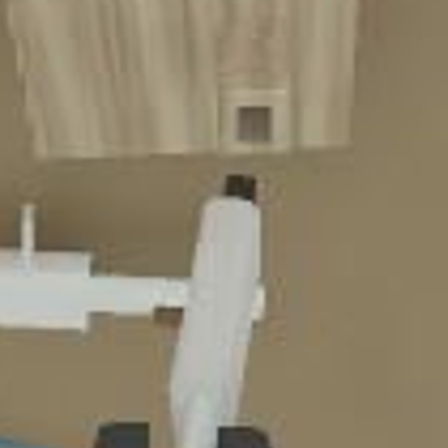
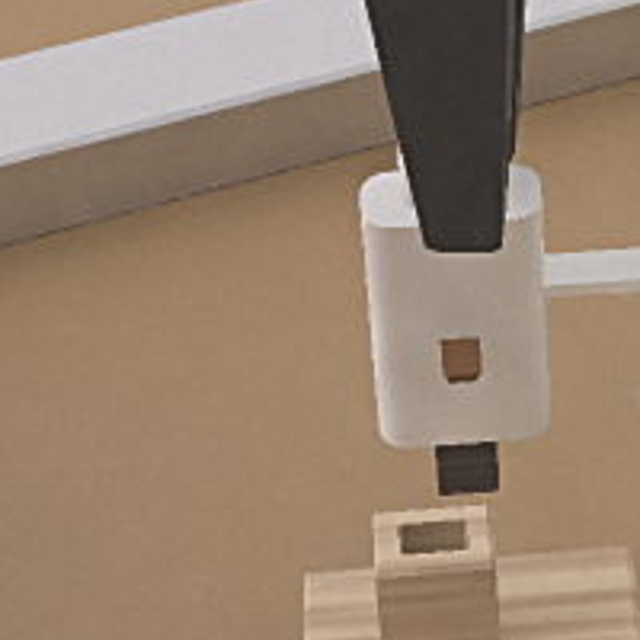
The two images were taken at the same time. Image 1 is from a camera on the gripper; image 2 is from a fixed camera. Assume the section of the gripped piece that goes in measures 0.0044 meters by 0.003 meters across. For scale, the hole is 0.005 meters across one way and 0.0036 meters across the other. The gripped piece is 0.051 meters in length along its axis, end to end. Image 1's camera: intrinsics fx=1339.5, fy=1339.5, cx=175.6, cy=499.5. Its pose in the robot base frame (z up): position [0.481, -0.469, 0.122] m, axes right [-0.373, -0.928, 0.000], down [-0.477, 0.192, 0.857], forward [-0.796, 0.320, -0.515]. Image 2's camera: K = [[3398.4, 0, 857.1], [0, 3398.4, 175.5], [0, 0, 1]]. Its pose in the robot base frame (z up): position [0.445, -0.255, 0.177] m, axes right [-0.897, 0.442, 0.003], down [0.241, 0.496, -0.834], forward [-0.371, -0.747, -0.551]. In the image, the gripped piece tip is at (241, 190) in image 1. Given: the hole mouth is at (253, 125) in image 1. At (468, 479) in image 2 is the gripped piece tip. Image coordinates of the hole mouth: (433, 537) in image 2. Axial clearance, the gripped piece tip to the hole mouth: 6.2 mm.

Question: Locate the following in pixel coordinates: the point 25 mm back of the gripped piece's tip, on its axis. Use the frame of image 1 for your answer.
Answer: (205, 391)
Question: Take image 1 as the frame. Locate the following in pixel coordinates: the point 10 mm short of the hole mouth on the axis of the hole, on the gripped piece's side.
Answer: (256, 198)
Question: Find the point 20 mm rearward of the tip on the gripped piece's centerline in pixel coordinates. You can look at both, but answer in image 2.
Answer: (455, 278)
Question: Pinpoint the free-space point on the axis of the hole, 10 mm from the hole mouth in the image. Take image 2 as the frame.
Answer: (424, 427)
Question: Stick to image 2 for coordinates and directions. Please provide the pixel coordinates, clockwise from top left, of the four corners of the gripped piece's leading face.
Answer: (436, 466), (497, 461), (500, 492), (438, 497)
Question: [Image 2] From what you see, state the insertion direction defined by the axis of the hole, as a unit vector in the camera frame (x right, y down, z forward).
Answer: [0.00, 0.83, 0.55]
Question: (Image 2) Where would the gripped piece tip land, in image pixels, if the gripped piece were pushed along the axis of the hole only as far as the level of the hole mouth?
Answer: (473, 546)
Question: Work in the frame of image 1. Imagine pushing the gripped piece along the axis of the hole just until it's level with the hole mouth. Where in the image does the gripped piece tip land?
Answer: (240, 146)
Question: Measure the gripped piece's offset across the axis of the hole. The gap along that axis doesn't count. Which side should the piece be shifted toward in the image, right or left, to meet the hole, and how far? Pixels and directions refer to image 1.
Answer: Right, 1.5 mm
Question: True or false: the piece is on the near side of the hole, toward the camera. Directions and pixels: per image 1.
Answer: False
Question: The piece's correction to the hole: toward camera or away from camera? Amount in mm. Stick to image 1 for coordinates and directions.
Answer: Toward camera, 2.8 mm.
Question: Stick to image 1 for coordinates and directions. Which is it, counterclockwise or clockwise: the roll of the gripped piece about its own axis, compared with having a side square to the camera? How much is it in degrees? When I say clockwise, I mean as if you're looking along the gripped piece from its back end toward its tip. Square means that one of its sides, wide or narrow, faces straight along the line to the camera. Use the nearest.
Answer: Can't tell exactly from this view: somewhere between 8° clockwise and 24° counterclockwise. A closer look or another angle would help.
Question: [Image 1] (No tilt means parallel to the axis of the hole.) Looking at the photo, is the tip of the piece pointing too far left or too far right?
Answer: It's pointing too far right.
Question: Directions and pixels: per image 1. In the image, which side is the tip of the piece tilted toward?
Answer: Right
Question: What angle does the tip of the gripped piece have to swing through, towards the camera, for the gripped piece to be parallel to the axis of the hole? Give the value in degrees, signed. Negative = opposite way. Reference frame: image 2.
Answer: 9
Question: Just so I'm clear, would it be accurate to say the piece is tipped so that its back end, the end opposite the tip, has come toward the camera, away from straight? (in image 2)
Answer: Yes
